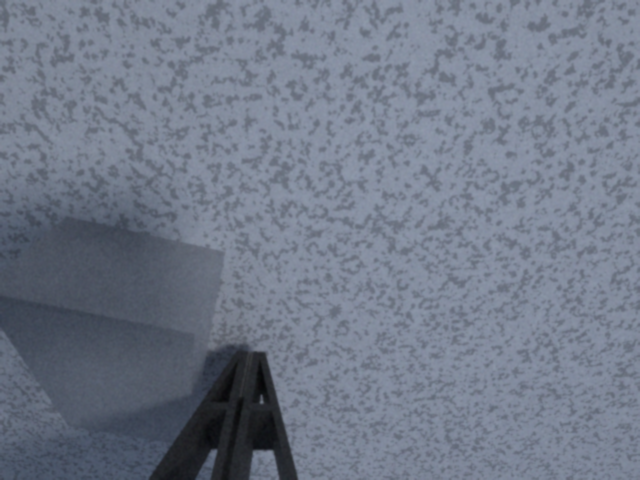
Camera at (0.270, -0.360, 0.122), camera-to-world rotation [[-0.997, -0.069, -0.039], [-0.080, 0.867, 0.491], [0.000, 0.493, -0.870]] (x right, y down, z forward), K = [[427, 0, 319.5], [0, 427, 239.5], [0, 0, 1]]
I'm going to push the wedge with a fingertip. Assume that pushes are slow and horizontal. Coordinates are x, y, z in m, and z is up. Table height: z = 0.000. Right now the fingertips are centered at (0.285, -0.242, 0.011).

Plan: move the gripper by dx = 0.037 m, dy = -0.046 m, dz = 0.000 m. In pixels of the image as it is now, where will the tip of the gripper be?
(130, 252)

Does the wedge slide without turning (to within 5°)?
No.

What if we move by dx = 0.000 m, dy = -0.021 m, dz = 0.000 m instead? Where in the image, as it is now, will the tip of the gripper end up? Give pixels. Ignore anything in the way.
(252, 324)
